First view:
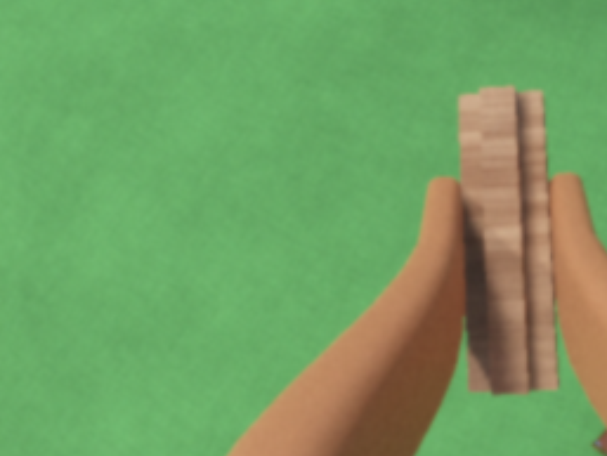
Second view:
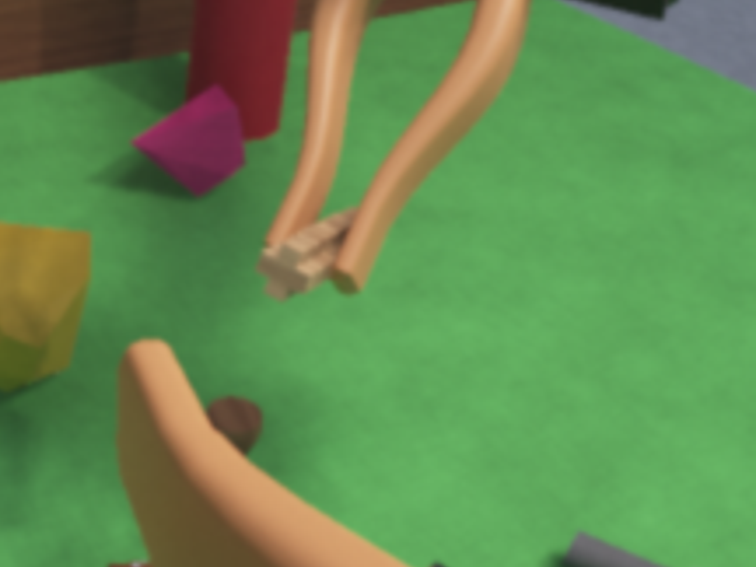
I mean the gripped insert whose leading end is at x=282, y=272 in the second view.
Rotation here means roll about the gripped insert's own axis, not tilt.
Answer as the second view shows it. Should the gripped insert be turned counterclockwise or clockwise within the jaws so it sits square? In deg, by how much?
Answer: counterclockwise, 6.5°
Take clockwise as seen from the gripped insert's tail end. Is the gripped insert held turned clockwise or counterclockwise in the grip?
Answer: counterclockwise
